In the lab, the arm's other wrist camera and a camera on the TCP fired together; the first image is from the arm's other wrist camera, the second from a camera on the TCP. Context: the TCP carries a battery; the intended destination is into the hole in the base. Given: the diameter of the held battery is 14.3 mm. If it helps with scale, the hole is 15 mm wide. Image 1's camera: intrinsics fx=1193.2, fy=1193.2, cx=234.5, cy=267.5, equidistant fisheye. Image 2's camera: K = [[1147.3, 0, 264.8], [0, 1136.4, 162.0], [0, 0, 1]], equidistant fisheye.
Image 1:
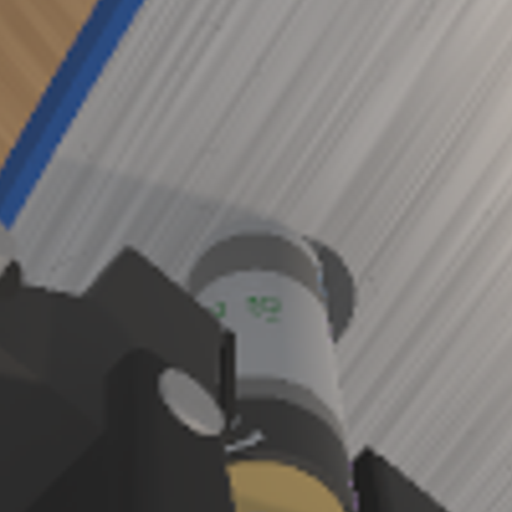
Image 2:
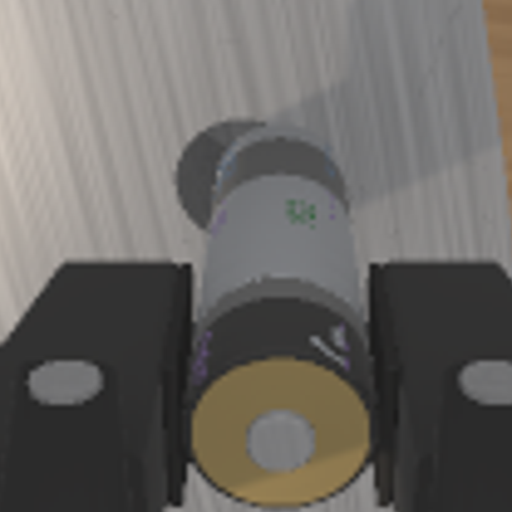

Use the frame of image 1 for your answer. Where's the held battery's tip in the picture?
(254, 280)

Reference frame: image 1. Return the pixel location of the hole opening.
(286, 299)

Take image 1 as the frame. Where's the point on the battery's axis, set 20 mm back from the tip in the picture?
(255, 359)

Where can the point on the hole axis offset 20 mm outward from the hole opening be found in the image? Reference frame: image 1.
(292, 380)

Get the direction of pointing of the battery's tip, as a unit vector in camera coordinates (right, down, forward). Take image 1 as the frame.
[0.01, -0.35, 0.94]

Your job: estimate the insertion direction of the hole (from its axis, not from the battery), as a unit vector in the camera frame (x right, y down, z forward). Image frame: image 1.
[0.01, -0.35, 0.94]

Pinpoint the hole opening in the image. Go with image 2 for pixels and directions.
(241, 182)

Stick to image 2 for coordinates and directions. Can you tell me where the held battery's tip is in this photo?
(280, 183)

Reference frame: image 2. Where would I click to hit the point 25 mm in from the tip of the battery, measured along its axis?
(280, 282)

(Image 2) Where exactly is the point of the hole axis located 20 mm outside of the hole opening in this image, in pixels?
(235, 257)

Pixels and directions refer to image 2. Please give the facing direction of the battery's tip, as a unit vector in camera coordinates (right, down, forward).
[0.01, -0.35, 0.94]

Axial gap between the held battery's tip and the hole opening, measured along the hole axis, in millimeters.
1.3 mm

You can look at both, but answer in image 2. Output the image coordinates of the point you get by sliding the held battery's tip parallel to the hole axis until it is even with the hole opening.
(280, 179)

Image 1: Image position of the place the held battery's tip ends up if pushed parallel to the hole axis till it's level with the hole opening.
(254, 276)

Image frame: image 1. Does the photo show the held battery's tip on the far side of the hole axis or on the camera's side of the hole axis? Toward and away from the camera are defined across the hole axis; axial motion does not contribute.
Camera's side

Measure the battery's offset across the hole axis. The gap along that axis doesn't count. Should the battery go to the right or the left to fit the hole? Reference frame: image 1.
It should go to the right.

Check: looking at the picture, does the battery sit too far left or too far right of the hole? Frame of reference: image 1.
Too far left
